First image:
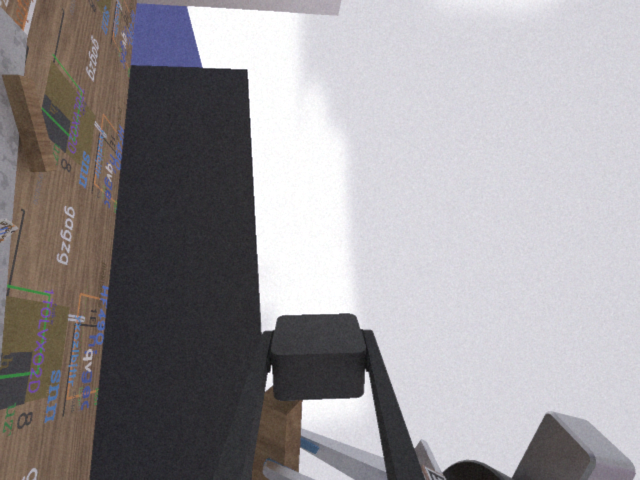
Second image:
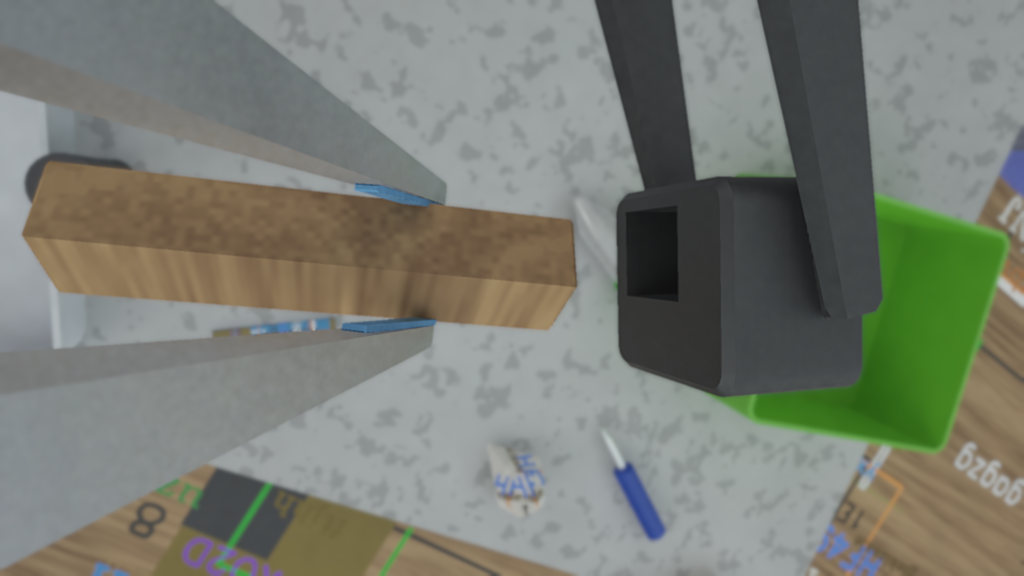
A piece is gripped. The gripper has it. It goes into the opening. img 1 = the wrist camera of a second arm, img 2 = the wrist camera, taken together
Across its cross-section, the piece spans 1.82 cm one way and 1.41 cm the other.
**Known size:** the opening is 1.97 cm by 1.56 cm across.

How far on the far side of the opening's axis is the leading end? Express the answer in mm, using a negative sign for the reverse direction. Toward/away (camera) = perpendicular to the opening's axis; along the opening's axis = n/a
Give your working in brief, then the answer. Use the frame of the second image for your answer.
The second image: leading end at (562, 277), opening at (650, 253)
The first image: leading end at (279, 397), opening at (309, 383)
Let g be the gap along the axis, d the offset away from the second image's camera, and s the offset downward in the second image
s ≈ 3.7 mm
In the second image it looks 16.5 mm out along the axis: 0.9 g + 0.45 d - 0.01 s = 16.5
In the first image it looks -14.8 mm across the axis (right is positive): -1.0 d + 0.03 s = -14.8
Solving: g = 10.9 mm, d = 14.9 mm
Final answer: 14.9

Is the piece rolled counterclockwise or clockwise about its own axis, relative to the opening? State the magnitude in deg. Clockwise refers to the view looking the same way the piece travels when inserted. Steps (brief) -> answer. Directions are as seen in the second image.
Across its leading end, its midline runs from (560, 247) to (564, 307)
Matched to the opening, that would run from (565, 243) to (558, 310)
So it's rolled about 30° counterclockwise
Final answer: 30° counterclockwise

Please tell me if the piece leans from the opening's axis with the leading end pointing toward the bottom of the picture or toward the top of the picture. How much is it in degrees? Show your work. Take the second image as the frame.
Leading end at (562, 277)
50 mm back along its center line: (287, 251)
If it were straight, that would be at (284, 286)
The difference has a component of 35.3 px toward the top of the picture
At about 5.81 px/mm, that's 35.3 / 5.81 = 6.1 mm
Its rear end leans asin(6.1 / 50) = 7° that way, so its leading end points toward the bottom of the picture
Final answer: 7° down

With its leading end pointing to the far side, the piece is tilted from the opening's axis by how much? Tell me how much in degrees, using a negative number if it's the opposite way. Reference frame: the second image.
-4

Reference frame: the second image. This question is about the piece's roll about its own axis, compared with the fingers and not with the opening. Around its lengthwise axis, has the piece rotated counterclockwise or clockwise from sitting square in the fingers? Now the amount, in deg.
30° counterclockwise

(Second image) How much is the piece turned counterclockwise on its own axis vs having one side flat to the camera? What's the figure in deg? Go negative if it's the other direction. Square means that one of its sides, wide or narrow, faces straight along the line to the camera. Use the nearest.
30
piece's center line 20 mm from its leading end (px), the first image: (277, 435)
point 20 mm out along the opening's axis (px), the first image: (310, 419)
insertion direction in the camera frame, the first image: [-0.01, -0.97, -0.25]
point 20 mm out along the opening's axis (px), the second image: (540, 256)
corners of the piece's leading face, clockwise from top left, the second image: (573, 224), (577, 286), (551, 326), (548, 269)
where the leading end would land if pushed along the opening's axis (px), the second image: (615, 275)
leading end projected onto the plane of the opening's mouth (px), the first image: (278, 378)

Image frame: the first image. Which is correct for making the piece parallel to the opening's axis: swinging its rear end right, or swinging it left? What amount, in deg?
5° right
